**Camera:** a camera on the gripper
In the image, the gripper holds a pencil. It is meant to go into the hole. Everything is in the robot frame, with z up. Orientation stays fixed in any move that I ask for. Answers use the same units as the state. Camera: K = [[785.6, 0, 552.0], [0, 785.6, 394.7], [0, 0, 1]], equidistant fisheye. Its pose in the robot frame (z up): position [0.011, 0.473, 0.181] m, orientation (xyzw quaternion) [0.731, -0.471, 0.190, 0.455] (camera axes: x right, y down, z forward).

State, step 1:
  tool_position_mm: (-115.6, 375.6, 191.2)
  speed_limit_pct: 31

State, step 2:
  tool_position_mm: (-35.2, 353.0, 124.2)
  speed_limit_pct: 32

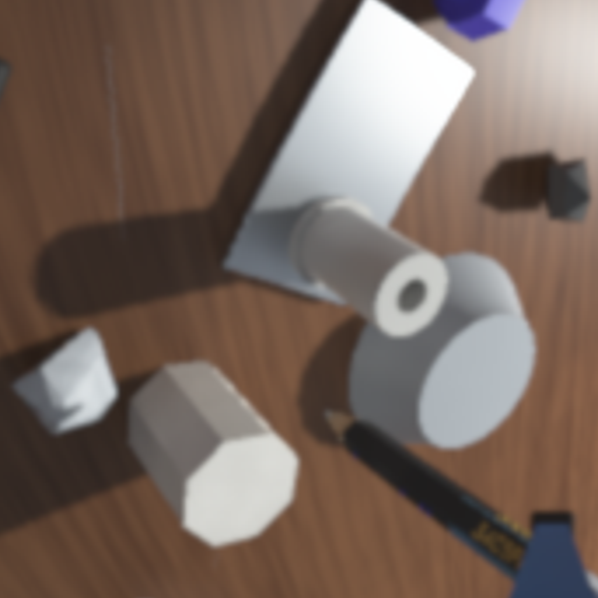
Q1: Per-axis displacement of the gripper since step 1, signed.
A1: (80.4, -22.6, -67.0)
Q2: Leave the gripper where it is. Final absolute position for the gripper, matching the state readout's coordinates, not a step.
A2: (-35.2, 353.0, 124.2)
